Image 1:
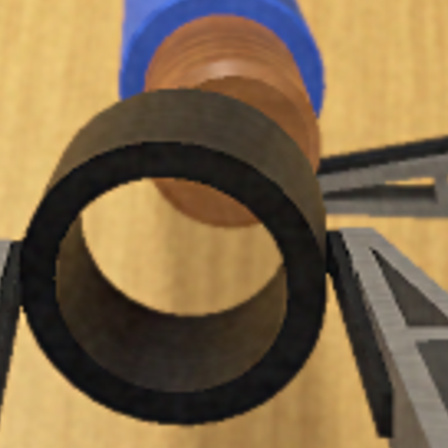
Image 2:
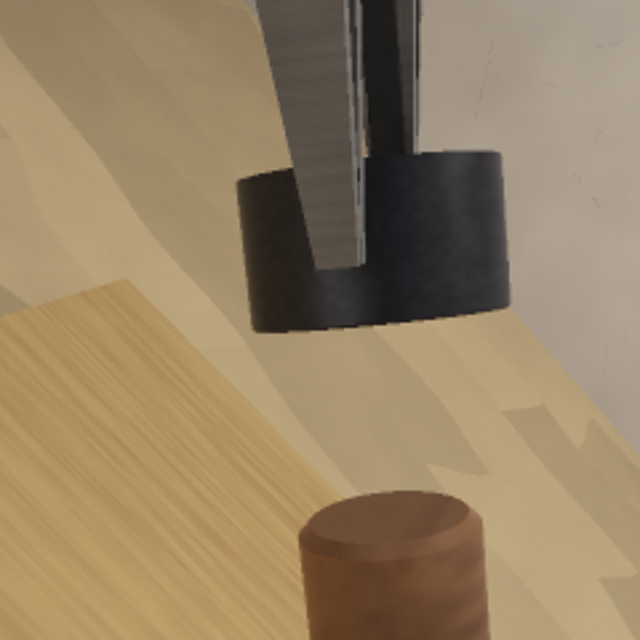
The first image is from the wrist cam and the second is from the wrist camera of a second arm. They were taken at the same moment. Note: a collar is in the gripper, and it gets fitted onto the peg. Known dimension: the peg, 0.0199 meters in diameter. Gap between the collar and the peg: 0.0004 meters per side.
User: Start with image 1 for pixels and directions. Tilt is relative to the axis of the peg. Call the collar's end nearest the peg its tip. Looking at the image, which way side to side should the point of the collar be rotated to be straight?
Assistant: Left
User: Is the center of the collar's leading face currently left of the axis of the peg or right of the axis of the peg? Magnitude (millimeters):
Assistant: 5.9 mm left
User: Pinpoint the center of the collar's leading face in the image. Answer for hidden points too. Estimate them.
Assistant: [184, 219]
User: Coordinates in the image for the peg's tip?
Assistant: [232, 149]
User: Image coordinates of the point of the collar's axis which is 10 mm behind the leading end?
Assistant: [175, 262]
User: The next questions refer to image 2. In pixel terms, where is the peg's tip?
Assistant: [388, 515]
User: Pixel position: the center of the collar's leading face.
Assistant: [380, 319]
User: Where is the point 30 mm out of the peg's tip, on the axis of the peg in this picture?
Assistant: [362, 229]
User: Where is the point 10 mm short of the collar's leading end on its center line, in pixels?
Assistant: [372, 222]
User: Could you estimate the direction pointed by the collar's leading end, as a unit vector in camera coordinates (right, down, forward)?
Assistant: [0.10, 0.97, 0.22]
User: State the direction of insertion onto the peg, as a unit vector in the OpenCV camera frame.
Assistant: [0.11, 0.94, 0.33]
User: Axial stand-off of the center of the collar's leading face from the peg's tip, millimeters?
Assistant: 20.1 mm
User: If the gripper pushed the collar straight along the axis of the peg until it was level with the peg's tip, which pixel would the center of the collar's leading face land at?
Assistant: [396, 498]
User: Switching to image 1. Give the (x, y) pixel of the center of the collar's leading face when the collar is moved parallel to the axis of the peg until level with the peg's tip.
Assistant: [180, 152]
